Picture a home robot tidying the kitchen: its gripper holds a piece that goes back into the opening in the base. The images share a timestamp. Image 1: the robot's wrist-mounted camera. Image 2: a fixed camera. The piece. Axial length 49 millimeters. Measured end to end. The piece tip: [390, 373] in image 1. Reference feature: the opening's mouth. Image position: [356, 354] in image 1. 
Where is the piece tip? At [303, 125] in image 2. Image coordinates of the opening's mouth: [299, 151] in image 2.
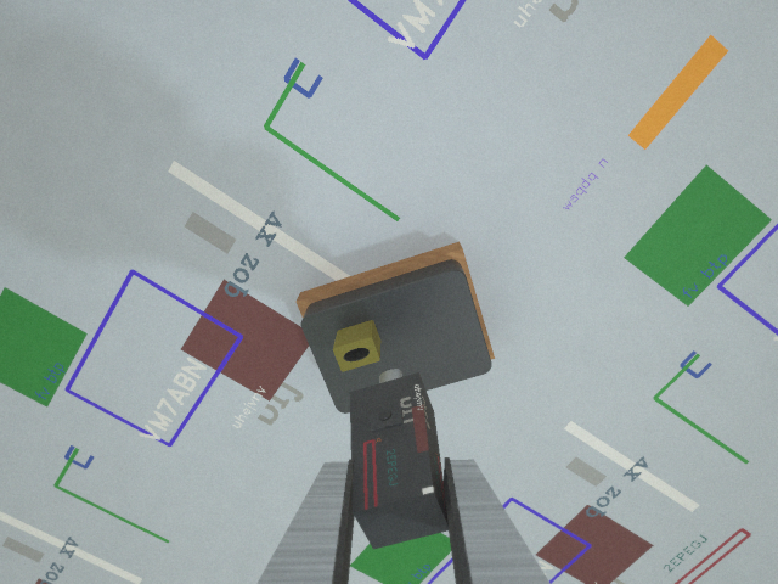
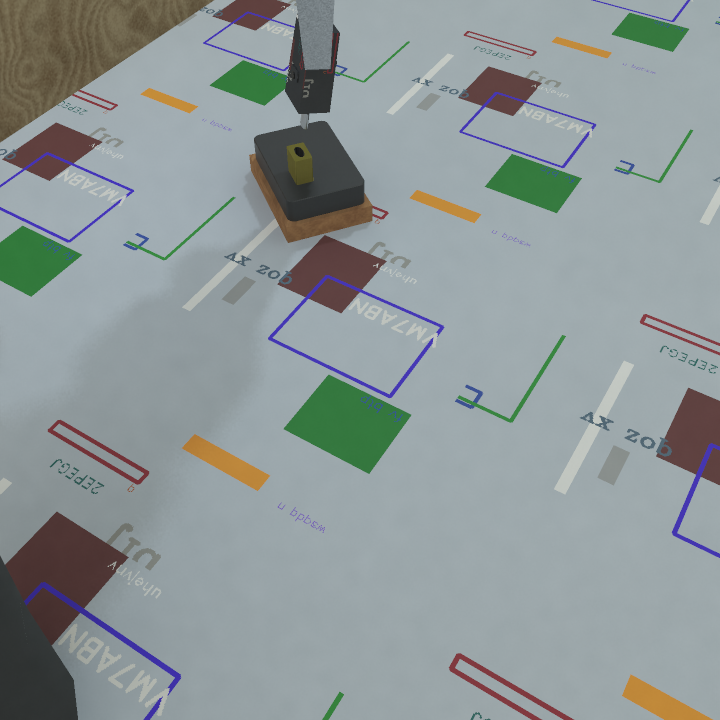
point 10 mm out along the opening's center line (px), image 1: [354, 370]
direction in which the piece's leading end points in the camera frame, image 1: [-0.05, -0.50, 0.87]
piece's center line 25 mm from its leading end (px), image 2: [310, 75]
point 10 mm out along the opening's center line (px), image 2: [298, 133]
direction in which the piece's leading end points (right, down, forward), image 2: [-0.17, 0.68, 0.71]
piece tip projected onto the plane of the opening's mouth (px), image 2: [304, 138]
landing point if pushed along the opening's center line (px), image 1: [390, 362]

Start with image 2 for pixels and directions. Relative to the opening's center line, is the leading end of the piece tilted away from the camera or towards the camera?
towards

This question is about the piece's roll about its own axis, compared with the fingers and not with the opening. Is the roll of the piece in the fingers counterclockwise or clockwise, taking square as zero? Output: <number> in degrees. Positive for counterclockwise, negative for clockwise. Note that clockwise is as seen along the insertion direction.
17

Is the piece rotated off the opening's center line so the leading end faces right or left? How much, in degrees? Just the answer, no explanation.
left, 10°

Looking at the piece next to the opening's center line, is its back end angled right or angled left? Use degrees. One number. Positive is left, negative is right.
-10

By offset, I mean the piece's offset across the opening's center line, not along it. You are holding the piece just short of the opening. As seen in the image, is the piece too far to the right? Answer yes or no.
Yes

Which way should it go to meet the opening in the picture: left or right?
Left

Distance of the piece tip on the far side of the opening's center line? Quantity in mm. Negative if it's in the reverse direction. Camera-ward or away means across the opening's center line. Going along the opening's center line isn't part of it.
10.2

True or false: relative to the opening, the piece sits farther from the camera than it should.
True
